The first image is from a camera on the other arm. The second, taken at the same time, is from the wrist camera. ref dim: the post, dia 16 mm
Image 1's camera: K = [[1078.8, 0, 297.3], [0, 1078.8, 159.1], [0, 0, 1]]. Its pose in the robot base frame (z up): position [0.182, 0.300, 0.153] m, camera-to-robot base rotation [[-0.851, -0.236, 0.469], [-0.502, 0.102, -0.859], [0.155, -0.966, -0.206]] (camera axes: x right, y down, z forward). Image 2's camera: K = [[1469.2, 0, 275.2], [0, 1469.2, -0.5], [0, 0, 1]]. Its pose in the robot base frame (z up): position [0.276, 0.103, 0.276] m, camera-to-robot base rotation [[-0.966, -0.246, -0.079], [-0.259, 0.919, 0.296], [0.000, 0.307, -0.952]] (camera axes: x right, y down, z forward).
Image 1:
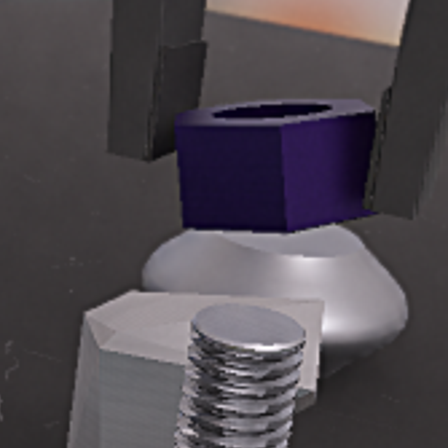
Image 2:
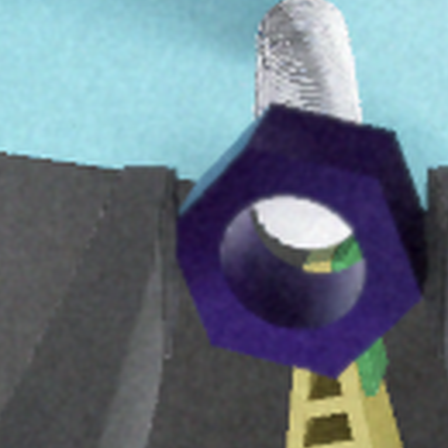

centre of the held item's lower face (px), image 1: [278, 210]
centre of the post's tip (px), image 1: [249, 323]
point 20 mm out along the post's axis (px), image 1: [272, 179]
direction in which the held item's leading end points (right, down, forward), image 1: [0.06, 0.99, 0.16]
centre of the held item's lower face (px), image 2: [315, 210]
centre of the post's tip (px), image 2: [311, 197]
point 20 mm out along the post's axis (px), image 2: [315, 272]
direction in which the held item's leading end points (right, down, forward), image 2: [0.22, -0.31, 0.93]
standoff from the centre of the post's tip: 14.6 mm
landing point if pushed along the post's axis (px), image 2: [312, 160]
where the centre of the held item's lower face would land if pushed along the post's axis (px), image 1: [262, 312]
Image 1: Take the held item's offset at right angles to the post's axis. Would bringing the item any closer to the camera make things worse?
No
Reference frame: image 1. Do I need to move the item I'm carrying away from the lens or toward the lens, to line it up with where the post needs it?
I need to move it toward the lens.
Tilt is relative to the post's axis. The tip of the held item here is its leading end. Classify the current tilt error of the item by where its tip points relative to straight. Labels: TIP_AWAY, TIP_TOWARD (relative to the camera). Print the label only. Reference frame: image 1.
TIP_TOWARD
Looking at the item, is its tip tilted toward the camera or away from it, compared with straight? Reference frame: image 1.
toward
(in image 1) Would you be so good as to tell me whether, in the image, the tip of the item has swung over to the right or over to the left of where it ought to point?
It has swung 12° over to the right.
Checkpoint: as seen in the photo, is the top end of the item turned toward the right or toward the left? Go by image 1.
left
